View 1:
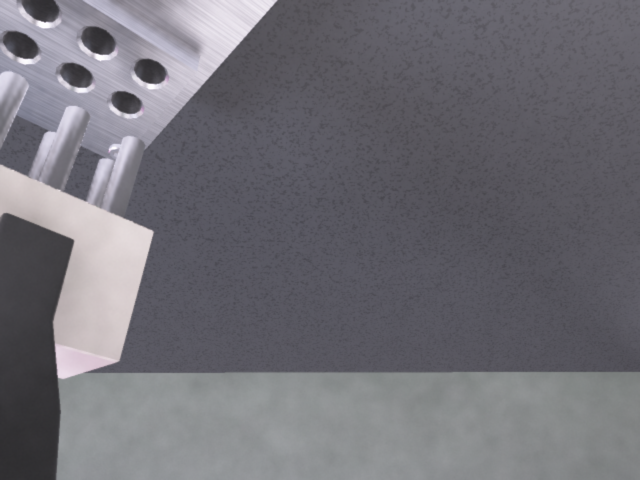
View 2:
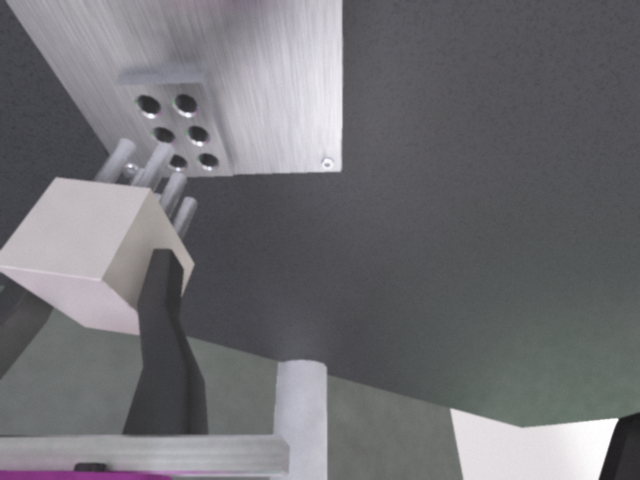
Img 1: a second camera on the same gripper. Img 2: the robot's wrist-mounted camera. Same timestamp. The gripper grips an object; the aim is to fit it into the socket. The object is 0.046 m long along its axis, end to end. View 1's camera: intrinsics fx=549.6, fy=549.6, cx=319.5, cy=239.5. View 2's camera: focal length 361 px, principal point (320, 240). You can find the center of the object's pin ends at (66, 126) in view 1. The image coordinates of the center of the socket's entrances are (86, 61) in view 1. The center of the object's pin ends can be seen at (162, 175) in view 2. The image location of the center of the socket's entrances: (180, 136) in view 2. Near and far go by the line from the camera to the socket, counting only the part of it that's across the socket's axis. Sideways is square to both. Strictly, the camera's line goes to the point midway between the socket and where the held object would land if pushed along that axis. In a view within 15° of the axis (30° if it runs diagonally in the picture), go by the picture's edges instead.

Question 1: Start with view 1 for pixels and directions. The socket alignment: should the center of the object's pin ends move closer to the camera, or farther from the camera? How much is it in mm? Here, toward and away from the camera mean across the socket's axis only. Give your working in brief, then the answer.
View 1: tip at (66, 126), socket at (86, 61)
View 2: tip at (162, 175), socket at (180, 136)
Let g be the gap along the axis, d the offset away from view 1's camera, and s the offset to the right in view 1
s ≈ 0.9 mm
In view 1 it looks 13.8 mm out along the axis: 0.68 g + 0.74 d = 13.8
In view 2 it looks -1.6 mm across the axis (right is positive): -0.76 d + 0.65 s = -1.6
Solving: g = 17.2 mm, d = 2.9 mm
=> 2.9 mm closer
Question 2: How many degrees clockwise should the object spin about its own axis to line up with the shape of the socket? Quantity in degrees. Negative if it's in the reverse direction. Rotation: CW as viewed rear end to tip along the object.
-2
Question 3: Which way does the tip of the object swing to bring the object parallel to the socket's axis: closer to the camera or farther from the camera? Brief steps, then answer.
Tip at (66, 126)
20 mm back along its center line: (34, 210)
If it were straight, that would be at (38, 203)
The difference has a component of 8.7 px farther from the camera
At about 2.96 px/mm, that's 8.7 / 2.96 = 2.9 mm
Its rear end leans asin(2.9 / 20) = 8° that way, so its tip points closer to the camera
=> Farther
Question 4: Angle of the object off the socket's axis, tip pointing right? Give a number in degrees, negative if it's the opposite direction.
1
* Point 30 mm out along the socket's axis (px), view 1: (47, 163)
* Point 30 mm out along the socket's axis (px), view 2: (158, 202)
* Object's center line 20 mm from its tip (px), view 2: (135, 225)
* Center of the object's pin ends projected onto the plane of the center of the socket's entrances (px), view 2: (174, 139)
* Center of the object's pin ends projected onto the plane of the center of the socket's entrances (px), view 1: (87, 71)
